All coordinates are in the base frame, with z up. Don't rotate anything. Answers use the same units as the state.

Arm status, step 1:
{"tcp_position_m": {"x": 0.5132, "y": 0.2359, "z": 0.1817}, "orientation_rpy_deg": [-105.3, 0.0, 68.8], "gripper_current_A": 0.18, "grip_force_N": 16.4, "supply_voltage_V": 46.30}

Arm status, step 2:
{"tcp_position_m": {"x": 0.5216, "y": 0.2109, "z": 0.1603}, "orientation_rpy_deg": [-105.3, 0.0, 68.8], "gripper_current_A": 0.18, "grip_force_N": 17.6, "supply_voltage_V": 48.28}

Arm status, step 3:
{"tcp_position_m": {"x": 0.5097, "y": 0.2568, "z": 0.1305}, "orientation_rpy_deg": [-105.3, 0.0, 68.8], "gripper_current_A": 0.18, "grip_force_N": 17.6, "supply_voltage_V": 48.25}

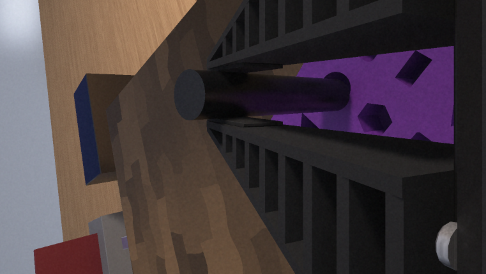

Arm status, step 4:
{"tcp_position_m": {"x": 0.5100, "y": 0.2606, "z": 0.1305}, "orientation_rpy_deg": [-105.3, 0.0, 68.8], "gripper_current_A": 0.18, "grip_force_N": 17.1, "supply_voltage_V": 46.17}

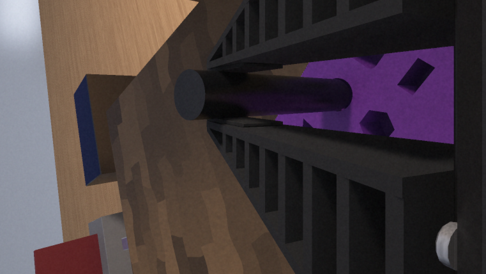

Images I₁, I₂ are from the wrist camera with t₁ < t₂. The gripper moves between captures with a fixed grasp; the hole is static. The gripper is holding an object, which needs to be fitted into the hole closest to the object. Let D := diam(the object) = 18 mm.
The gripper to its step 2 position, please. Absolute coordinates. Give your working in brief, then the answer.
Now at {"x": 0.5100, "y": 0.2606, "z": 0.1305}
Move by {"x": 0.0116, "y": -0.0497, "z": 0.0298}
x: 0.5100 + 0.0116 = 0.5216
y: 0.2606 - 0.0497 = 0.2109
z: 0.1305 + 0.0298 = 0.1603
Answer: {"x": 0.5216, "y": 0.2109, "z": 0.1603}
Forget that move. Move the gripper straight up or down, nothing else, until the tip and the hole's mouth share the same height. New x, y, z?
{"x": 0.5100, "y": 0.2606, "z": 0.1276}
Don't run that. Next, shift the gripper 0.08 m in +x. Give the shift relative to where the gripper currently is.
{"x": 0.0800, "y": 0.0000, "z": 0.0000}
